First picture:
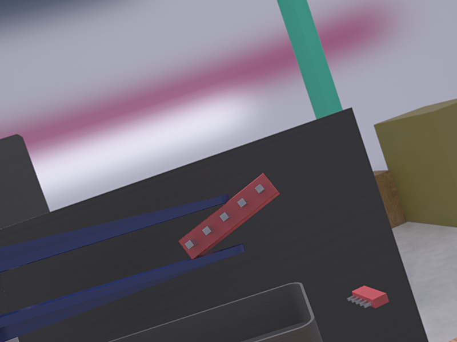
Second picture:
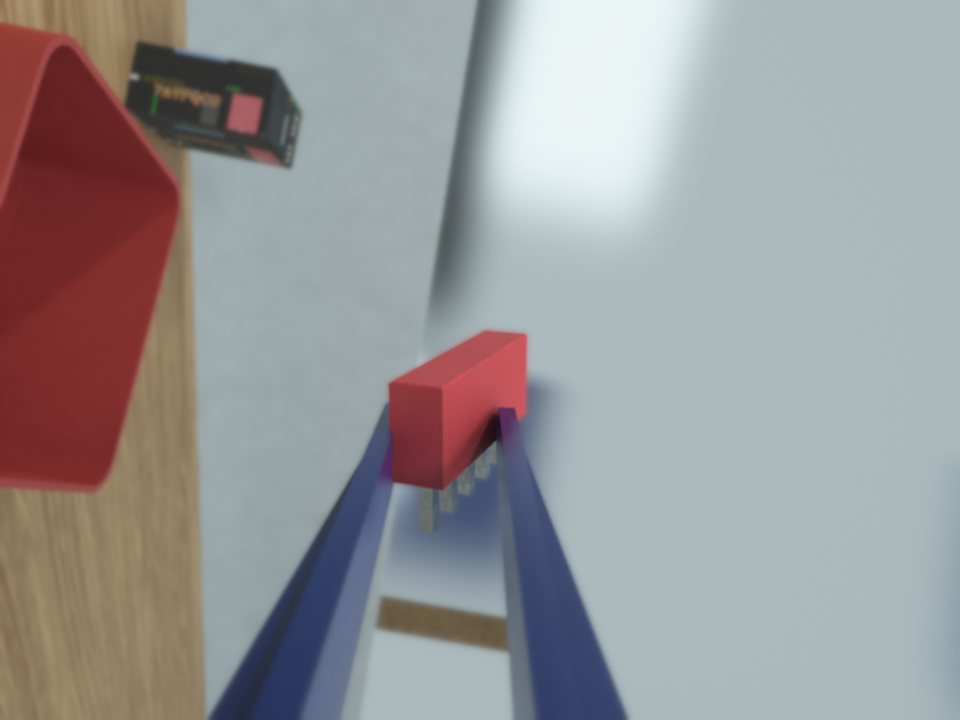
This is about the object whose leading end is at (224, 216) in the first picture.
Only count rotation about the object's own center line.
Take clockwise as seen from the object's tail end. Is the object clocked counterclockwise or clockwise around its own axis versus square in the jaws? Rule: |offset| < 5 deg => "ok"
Clockwise
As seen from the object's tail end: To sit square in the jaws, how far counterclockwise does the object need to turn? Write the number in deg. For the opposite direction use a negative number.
+21
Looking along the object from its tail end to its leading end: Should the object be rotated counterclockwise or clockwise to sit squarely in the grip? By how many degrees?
Counterclockwise, 21 deg
